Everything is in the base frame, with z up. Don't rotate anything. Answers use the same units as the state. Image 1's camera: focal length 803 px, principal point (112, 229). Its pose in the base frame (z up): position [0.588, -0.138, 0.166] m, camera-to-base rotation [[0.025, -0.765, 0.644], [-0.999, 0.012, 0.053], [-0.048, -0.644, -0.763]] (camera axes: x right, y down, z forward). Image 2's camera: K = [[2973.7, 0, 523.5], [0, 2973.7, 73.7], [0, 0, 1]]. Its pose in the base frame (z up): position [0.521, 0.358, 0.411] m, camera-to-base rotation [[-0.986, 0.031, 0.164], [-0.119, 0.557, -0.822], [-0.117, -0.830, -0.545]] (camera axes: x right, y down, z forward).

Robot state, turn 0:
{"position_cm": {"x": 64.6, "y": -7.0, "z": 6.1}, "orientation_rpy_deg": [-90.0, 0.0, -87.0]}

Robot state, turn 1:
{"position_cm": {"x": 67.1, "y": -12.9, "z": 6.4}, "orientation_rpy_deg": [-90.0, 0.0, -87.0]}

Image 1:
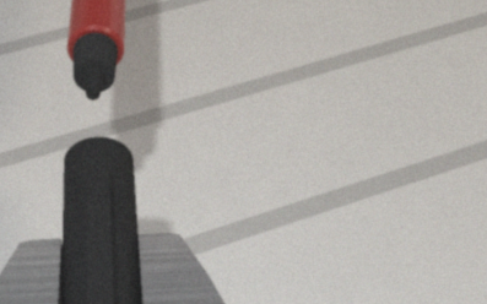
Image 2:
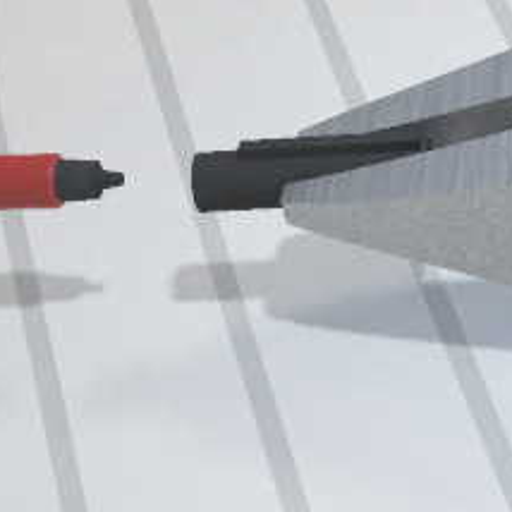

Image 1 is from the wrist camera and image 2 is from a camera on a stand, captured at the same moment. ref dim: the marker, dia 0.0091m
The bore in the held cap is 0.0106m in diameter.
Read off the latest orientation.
[-90.0, 0.0, -87.0]
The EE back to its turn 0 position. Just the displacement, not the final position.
{"x": -2.5, "y": 5.9, "z": -0.3}
